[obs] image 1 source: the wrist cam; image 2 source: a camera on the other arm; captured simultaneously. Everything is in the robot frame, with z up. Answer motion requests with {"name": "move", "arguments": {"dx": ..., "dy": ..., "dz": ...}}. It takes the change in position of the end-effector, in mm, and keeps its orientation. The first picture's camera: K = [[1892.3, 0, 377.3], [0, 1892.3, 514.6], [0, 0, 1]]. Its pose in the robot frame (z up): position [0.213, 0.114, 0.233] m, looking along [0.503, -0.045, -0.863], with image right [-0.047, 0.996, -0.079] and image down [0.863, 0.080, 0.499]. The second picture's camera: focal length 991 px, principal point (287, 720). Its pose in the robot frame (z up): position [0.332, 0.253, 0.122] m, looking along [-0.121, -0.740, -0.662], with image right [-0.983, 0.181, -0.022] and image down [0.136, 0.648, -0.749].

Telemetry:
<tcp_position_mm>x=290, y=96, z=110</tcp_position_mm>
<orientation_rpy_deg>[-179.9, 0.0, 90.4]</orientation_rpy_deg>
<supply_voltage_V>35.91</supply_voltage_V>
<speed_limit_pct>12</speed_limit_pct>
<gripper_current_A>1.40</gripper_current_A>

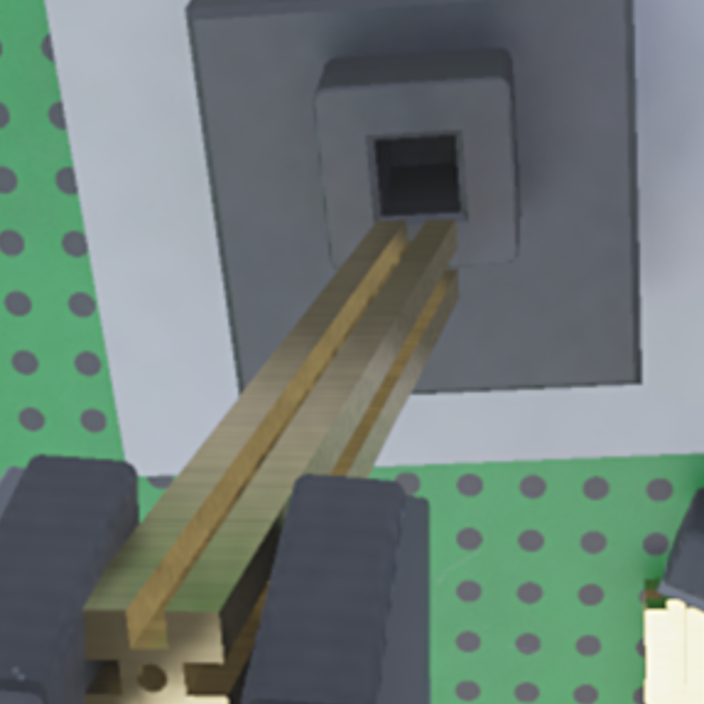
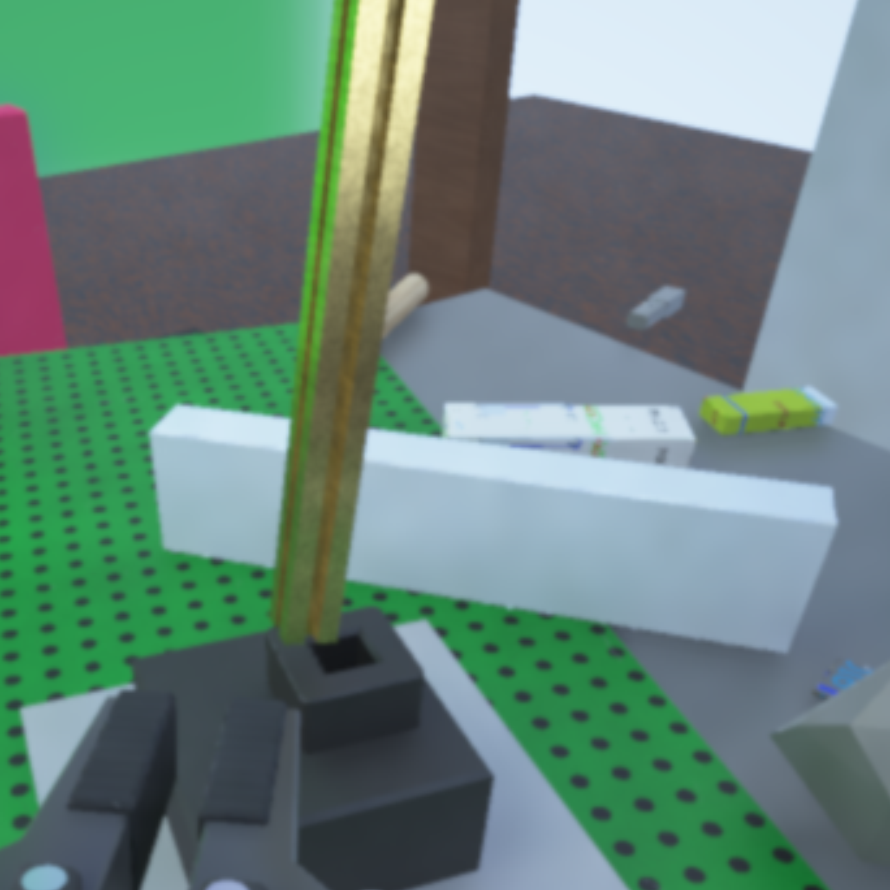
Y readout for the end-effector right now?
96
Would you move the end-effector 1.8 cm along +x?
{"name": "move", "arguments": {"dx": 18, "dy": 0, "dz": 0}}
